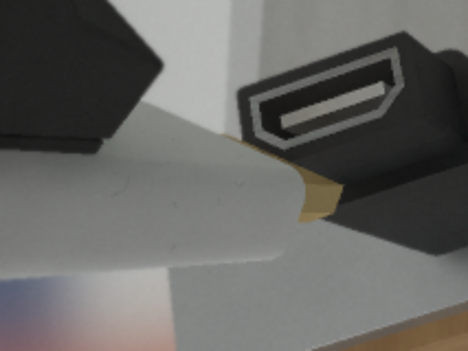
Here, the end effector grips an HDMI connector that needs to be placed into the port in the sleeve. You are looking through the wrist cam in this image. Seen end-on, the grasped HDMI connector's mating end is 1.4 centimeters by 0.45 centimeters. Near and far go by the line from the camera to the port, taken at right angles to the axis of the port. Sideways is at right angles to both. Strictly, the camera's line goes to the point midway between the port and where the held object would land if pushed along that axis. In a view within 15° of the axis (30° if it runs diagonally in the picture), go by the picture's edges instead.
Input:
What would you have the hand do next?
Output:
Tilt the HDMI connector's rear end 12° toward the top of the picture, pivoting on its tip. Roll it 39° counterclockwise, as seen from its rear end. Move the HDMI connector 0.89 cm toward the top of the picture. Then push it straight in.
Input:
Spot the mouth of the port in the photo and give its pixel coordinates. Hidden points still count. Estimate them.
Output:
(327, 102)
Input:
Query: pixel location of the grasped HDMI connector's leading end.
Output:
(278, 181)
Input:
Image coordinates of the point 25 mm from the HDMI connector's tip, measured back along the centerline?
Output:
(29, 171)
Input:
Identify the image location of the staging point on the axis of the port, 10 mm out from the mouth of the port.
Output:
(263, 67)
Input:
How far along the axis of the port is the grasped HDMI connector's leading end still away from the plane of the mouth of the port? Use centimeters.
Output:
0.11 cm
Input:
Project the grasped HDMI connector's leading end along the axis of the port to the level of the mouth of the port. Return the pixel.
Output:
(285, 184)
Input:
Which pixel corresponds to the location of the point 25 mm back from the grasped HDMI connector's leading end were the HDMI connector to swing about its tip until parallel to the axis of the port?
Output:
(57, 100)
